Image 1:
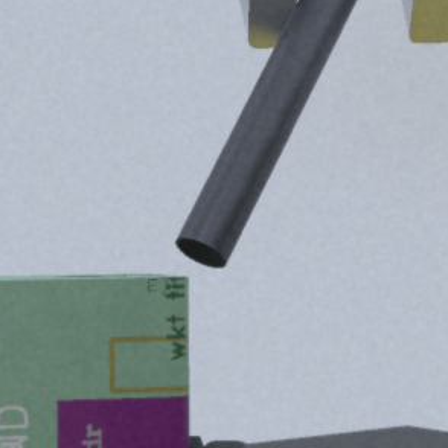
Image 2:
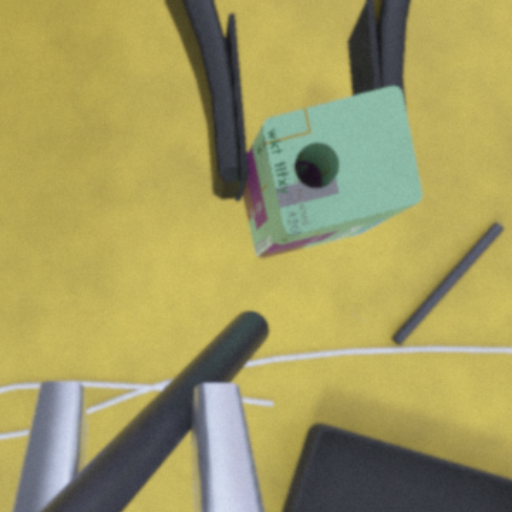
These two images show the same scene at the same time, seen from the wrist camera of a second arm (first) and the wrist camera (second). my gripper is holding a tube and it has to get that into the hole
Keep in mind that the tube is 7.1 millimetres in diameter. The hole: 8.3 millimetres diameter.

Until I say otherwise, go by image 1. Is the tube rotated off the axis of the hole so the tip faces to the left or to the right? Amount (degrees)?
Left, 26°
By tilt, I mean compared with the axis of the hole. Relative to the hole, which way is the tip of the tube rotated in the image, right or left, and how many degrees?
Left, 26 degrees
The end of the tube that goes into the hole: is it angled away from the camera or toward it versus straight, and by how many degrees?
Toward the camera, 23°
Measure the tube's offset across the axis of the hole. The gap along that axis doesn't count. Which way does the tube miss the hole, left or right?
right
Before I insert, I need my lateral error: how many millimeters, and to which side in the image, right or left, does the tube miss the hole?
12.6 mm, right
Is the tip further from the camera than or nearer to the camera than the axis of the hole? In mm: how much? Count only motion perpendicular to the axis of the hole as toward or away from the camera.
Further, 29.7 mm
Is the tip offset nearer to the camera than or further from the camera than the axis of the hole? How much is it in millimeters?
Further, 29.7 mm
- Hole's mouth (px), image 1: (92,276)
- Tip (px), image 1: (200,253)
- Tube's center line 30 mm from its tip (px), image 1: (295,64)
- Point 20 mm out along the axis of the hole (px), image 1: (89,86)
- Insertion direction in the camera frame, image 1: [0.02, 1.00, 0.07]
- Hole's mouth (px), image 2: (316,165)
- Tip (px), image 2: (250,329)
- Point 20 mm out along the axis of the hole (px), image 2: (349,131)
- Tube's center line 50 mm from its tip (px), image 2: (132,457)
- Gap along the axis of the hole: 2.2 mm
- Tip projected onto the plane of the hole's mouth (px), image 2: (248,329)
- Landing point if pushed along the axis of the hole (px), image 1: (200,270)
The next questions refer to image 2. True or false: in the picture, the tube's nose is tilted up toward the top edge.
True
